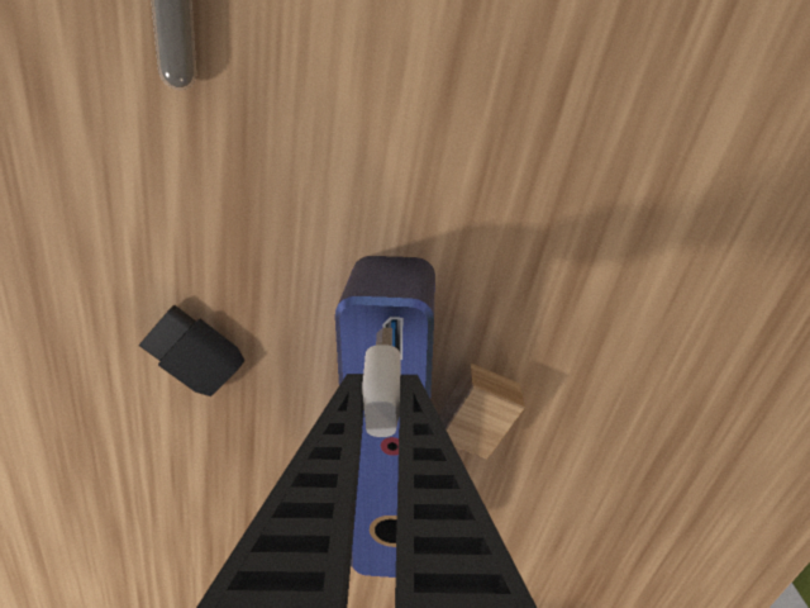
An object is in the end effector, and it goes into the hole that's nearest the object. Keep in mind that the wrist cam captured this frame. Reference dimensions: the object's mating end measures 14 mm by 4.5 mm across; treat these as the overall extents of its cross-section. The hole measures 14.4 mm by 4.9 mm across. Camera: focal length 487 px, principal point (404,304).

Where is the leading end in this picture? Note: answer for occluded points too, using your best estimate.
(384,344)
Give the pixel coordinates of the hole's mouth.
(392,338)
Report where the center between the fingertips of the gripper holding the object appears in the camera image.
(382,383)
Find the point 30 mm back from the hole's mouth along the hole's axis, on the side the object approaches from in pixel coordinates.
(382,397)
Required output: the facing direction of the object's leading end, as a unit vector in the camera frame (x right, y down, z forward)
[0.01, -0.65, 0.76]
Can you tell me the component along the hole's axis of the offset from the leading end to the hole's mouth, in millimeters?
9.9
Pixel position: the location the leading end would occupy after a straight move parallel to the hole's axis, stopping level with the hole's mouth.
(388,327)
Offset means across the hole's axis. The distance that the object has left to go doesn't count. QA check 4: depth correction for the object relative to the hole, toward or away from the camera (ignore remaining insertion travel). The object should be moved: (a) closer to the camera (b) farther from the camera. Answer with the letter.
b
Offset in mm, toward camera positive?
3.8 mm
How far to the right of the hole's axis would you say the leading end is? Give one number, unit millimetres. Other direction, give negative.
-2.1
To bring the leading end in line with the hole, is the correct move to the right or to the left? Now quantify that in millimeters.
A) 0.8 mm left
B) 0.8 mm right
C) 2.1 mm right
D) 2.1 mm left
C
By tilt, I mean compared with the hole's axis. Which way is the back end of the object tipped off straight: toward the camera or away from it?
The back end is tipped away from the camera.
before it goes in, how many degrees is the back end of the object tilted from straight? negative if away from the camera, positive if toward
-13°
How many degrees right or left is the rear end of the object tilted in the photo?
5° right.
